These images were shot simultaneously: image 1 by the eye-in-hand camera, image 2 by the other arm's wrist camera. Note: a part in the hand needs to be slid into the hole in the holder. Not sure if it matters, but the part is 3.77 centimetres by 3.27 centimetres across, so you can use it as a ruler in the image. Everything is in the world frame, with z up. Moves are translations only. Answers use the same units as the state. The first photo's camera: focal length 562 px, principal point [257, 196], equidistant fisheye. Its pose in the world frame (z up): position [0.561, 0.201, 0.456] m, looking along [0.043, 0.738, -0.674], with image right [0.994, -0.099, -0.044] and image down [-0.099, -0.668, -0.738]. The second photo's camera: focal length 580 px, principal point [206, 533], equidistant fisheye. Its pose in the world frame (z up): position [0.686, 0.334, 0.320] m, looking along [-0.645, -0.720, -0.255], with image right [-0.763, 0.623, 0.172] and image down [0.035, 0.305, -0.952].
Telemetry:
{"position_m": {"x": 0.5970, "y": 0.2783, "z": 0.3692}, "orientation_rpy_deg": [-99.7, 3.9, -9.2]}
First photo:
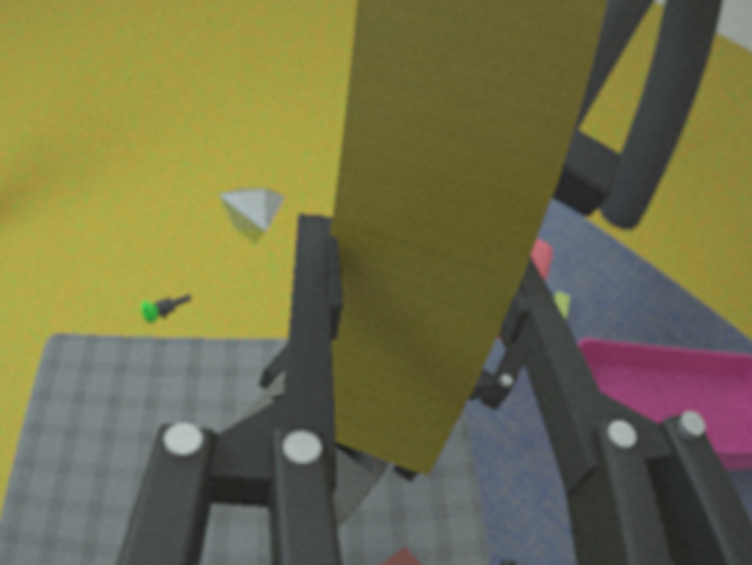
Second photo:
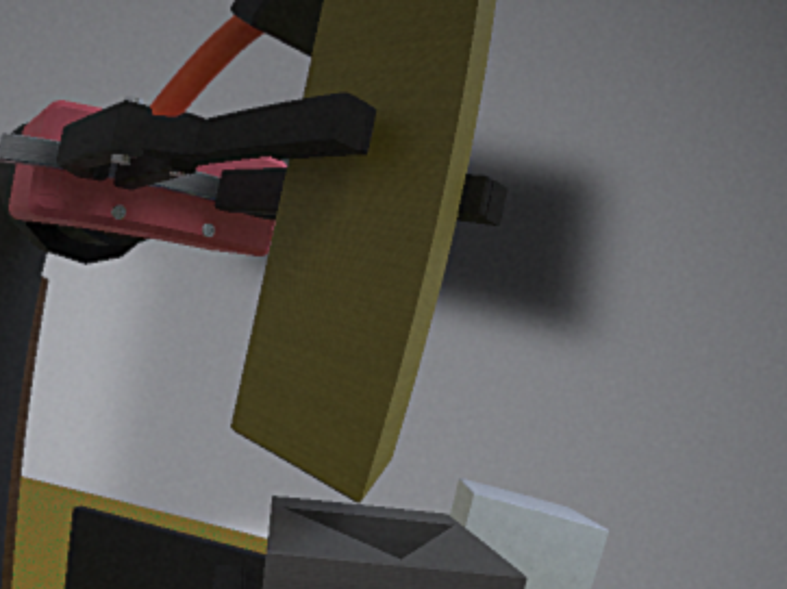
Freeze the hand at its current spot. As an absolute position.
{"x": 0.5970, "y": 0.2783, "z": 0.3692}

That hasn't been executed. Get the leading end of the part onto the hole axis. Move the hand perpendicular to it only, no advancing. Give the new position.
{"x": 0.5908, "y": 0.2886, "z": 0.3704}
